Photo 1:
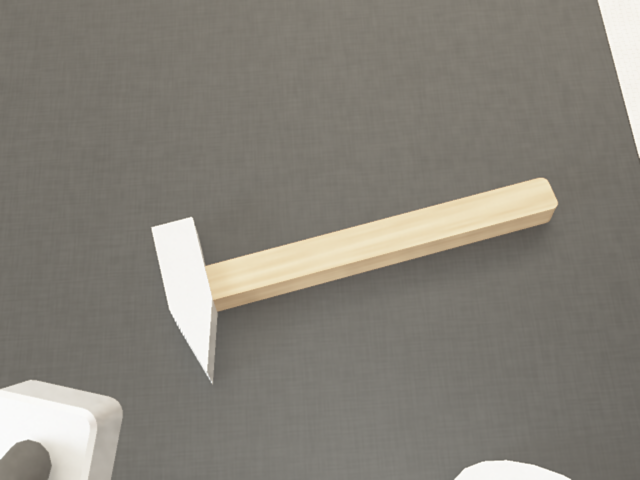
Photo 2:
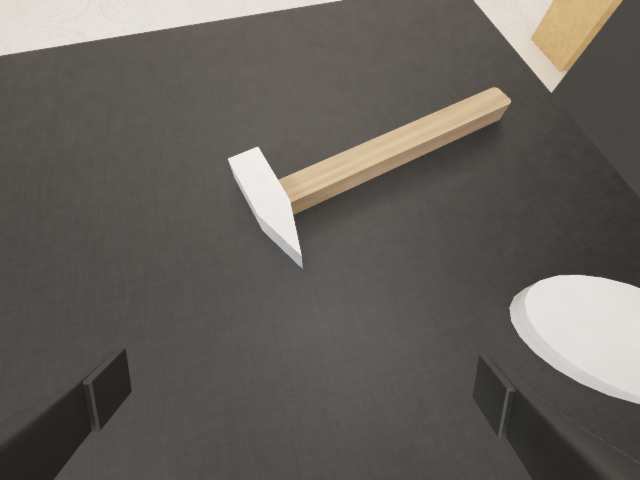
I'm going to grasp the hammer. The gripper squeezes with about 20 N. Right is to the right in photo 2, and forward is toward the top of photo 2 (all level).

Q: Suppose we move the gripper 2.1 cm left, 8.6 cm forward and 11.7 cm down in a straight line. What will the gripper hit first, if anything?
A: The table
